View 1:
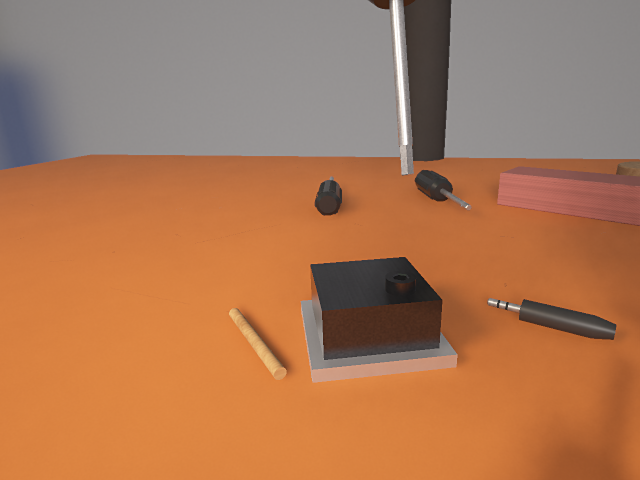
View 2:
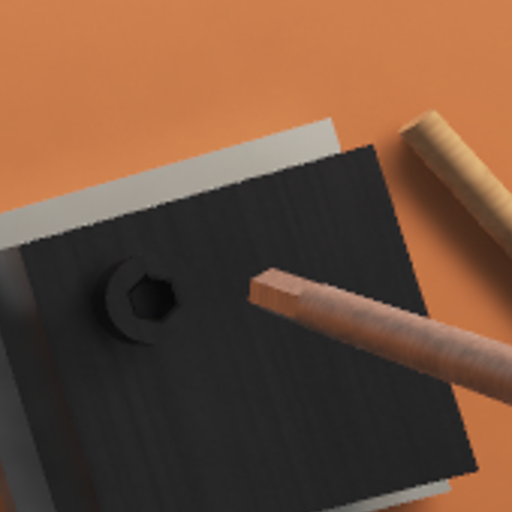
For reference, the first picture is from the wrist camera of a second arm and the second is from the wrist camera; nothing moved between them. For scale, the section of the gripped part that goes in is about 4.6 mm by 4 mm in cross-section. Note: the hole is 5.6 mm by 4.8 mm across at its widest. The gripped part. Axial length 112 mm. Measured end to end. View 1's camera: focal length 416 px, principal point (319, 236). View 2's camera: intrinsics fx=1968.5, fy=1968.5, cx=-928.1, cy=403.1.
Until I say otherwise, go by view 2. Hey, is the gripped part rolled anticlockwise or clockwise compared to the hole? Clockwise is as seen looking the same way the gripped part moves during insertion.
clockwise
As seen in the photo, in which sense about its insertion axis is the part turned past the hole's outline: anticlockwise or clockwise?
clockwise
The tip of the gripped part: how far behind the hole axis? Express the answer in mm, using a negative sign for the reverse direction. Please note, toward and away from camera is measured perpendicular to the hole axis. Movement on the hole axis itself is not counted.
-1.6
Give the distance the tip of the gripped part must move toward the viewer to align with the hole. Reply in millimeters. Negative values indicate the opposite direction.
-1.6
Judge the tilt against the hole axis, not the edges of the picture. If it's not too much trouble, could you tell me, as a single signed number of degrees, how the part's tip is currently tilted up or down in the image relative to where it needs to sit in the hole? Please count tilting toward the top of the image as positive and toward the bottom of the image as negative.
+14°
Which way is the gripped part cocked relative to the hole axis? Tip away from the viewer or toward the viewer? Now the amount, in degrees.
3° toward
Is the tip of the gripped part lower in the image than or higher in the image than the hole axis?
lower
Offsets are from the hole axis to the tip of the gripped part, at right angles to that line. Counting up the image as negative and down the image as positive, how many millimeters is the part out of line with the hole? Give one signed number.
+0.9 mm
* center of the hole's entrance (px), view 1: (400, 276)
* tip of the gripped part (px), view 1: (407, 175)
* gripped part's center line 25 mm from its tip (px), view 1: (402, 100)
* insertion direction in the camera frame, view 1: [0.04, 0.95, 0.32]
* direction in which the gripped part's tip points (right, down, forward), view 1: [0.08, 0.99, 0.08]
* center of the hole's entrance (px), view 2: (155, 298)
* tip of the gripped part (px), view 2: (268, 289)
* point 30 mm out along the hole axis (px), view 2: (254, 283)
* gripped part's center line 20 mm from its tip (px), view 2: (373, 326)
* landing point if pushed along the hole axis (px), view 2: (142, 306)
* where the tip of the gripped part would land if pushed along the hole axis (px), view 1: (404, 275)
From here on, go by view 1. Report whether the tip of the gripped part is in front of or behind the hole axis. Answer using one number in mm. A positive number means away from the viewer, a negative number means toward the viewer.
+1.1
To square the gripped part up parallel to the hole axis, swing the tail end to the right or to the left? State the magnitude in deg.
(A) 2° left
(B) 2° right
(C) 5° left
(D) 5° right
D
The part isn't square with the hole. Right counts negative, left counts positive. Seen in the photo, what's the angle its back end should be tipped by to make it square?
-5°
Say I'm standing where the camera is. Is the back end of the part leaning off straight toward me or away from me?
Away
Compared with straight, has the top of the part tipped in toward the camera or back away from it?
It has tipped 13 degrees back away from the camera.
